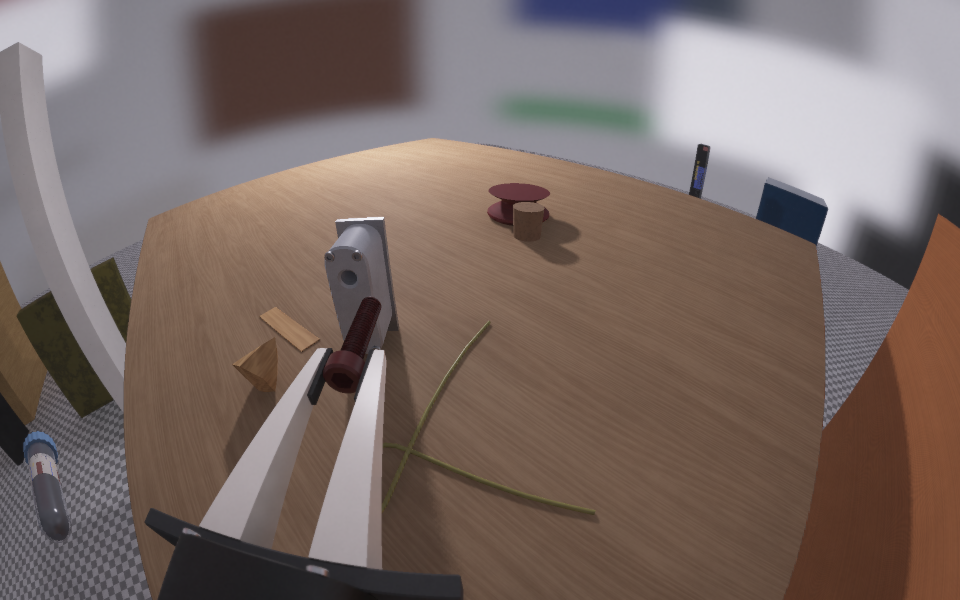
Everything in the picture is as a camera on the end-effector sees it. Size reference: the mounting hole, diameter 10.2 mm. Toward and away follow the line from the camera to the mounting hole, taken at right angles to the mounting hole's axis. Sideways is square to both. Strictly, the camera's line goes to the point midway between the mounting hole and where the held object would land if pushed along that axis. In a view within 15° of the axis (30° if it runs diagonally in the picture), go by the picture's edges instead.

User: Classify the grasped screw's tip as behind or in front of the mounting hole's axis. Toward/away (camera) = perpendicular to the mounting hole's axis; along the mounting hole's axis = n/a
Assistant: in front

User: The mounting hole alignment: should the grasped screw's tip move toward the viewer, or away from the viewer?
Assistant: away

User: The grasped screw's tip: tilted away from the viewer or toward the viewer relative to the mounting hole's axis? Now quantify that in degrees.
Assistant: 0°

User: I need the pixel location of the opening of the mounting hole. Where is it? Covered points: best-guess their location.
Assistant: (348, 279)

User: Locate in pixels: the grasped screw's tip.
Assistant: (371, 305)

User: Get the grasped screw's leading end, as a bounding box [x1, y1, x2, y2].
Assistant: [361, 296, 381, 313]

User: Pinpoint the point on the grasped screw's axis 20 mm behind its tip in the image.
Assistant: (360, 332)

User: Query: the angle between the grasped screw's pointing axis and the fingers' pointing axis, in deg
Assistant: 0

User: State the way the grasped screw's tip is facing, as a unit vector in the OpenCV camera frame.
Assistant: [-0.01, -0.55, 0.84]

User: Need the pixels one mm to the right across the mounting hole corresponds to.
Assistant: 1.7

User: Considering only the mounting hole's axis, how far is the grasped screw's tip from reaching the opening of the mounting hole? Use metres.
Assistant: 0.044 m
